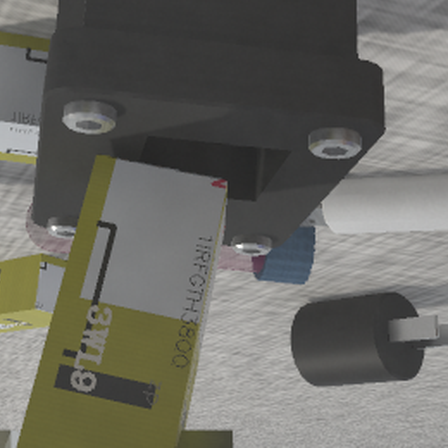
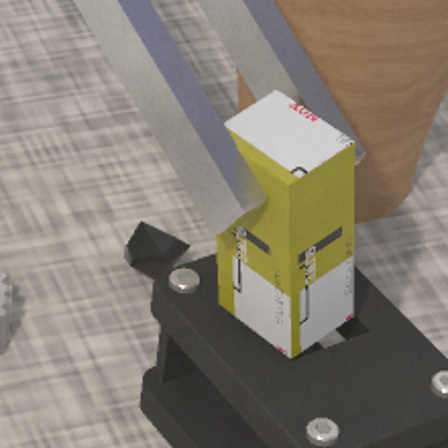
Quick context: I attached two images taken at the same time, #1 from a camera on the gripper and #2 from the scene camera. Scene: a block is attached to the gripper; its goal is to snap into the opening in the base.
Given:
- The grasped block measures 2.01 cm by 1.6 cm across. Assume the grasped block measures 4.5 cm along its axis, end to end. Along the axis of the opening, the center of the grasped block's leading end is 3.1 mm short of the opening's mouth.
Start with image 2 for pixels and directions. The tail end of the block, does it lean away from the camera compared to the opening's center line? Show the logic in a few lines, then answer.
Tip at [285, 311]
30 mm back along its center line: [283, 197]
If it were straight, that would be at [305, 188]
The difference has a component of 9.9 px towards the camera
At about 3.36 px/mm, that's 9.9 / 3.36 = 2.9 mm
Its tail end leans asin(2.9 / 30) = 6° that way, so its tip points away from the camera
Answer: No
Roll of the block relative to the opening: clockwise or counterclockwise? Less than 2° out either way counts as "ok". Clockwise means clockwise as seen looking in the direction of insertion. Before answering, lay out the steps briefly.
Across its tip, its midline runs from [254, 332] to [316, 290]
Matched to the opening, that would run from [250, 328] to [320, 294]
So it's rolled about 9° counterclockwise
Answer: Counterclockwise
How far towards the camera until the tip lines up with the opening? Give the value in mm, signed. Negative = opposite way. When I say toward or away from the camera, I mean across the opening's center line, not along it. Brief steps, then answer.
Image 2: tip at [285, 311], opening at [301, 311]
Image 1: tip at [164, 193], opening at [205, 171]
Let g be the gap along the axis, d the offset away from image 2's camera, and s the offset to the right in image 2
s ≈ -2.9 mm
In image 2 it looks -0.4 mm out along the axis: 0.76 g + 0.65 d = -0.4
In image 1 it looks 3.1 mm out along the axis: 0.95 g - 0.2 d + 0.24 s = 3.1
Solving: g = 3.1 mm, d = -4.2 mm
Answer: -4.2
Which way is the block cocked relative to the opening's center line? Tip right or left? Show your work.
Tip at [285, 311]
30 mm back along its center line: [283, 197]
If it were straight, that would be at [305, 188]
The difference has a component of 20.2 px left
At about 5.51 px/mm, that's 20.2 / 5.51 = 3.7 mm
Its tail end leans asin(3.7 / 30) = 7° that way, so its tip points right
Answer: Right
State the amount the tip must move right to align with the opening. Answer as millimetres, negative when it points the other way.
2.9
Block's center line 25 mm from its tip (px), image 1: [115, 402]
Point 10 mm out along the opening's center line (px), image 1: [201, 250]
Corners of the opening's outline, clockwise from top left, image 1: [147, 135], [292, 150], [255, 201], [128, 189]
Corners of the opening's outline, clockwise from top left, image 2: [232, 291], [306, 265], [370, 331], [295, 358]
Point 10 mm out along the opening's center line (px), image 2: [307, 272]
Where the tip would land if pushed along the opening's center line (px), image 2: [283, 323]
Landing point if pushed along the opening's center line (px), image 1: [166, 170]
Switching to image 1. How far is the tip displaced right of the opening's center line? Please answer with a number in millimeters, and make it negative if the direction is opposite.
-5.1
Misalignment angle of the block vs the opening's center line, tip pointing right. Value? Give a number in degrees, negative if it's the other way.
9
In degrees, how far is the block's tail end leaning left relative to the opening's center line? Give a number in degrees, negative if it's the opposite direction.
9
